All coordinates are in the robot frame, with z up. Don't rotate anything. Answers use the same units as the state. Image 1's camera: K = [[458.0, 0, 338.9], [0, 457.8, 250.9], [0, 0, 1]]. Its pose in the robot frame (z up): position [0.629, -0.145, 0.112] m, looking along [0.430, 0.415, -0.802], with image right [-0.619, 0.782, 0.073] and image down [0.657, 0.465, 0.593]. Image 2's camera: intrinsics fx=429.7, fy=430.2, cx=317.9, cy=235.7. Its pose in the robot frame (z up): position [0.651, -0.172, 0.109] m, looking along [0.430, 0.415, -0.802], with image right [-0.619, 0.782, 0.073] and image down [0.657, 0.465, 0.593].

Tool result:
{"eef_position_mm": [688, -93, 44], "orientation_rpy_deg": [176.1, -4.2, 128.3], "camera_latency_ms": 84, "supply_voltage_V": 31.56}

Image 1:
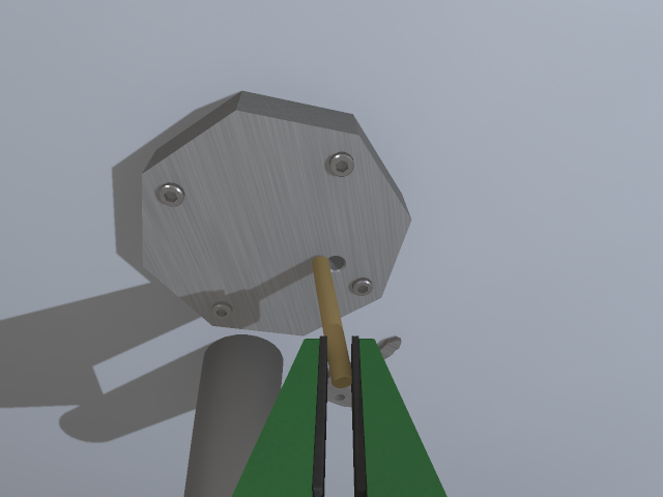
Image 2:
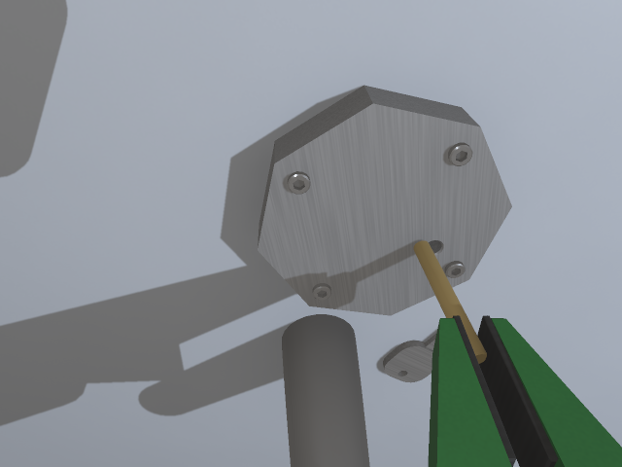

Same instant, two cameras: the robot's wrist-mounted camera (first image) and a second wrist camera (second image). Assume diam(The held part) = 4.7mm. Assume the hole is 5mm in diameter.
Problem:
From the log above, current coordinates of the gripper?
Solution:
[688, -93, 44]
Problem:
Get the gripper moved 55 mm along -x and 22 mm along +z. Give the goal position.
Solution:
[633, -93, 66]
